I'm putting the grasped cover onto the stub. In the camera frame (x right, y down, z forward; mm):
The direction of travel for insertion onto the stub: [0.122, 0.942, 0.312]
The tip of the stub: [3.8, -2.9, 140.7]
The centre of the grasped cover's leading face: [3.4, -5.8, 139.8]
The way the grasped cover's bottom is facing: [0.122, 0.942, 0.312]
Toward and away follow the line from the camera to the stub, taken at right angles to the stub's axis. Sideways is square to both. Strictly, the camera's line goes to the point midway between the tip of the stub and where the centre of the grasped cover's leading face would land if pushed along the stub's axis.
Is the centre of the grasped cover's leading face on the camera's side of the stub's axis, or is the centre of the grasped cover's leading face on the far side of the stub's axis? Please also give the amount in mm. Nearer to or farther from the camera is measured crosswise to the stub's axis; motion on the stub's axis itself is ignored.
0.0 mm
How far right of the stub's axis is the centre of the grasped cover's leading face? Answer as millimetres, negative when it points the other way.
0.0
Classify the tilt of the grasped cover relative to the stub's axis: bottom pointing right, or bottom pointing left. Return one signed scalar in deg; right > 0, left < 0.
0
